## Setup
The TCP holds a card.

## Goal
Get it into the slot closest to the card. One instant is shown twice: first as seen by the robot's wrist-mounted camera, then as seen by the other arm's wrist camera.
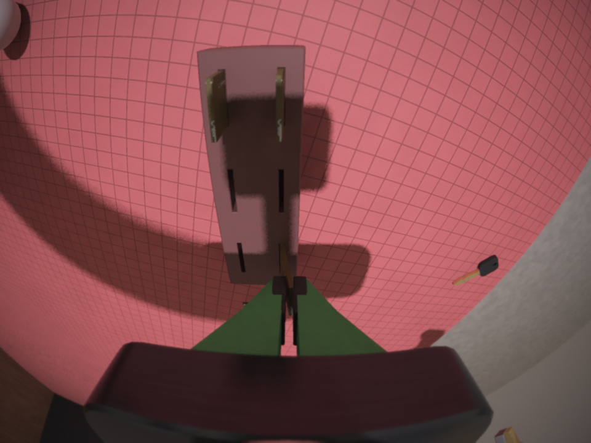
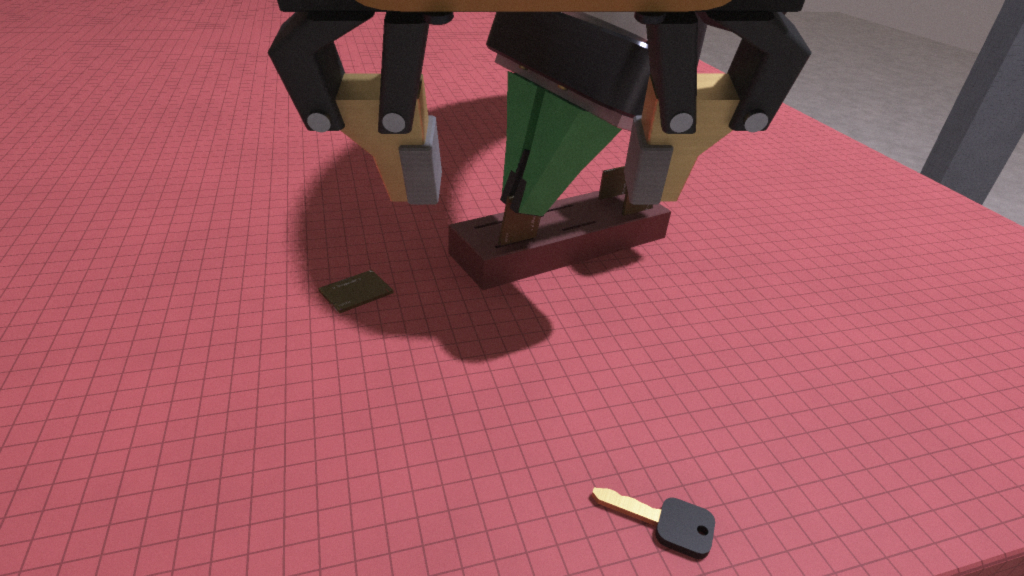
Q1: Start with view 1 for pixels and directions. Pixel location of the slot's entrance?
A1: (281, 259)

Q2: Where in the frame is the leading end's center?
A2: (281, 258)

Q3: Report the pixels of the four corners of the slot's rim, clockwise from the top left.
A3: (279, 244), (283, 244), (284, 273), (280, 273)

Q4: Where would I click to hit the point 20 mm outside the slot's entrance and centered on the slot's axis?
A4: (280, 286)

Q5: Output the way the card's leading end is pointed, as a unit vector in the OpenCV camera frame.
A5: [-0.18, -0.60, 0.78]

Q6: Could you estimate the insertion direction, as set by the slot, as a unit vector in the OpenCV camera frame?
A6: [0.00, -0.62, 0.79]

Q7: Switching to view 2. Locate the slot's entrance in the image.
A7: (514, 241)

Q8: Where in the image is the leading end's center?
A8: (517, 240)

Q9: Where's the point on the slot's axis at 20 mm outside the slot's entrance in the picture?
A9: (516, 210)

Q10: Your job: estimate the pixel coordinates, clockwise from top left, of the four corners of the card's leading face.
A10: (497, 243), (534, 235), (535, 237), (499, 246)

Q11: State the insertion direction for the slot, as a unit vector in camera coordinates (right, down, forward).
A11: [-0.06, 0.82, 0.57]

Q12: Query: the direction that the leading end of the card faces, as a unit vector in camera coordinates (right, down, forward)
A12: [-0.17, 0.72, 0.68]

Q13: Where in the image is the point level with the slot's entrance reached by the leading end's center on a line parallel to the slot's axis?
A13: (517, 241)

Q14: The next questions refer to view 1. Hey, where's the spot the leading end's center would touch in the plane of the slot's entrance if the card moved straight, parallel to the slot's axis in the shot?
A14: (281, 257)

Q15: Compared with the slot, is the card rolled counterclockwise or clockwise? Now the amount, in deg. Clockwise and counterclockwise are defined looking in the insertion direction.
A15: 0°

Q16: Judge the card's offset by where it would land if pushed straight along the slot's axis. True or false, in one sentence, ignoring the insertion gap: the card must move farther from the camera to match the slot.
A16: True, it must move farther from the camera.

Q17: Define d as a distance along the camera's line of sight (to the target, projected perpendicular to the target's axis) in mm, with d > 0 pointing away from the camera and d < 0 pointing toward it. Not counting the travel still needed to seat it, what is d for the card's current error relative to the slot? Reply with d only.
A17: -2

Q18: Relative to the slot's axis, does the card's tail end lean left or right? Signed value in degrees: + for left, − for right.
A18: -10

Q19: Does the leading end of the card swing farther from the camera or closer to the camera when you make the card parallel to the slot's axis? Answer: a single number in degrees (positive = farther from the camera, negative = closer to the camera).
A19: -1

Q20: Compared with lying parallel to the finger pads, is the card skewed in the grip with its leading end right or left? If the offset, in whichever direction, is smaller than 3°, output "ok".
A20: left
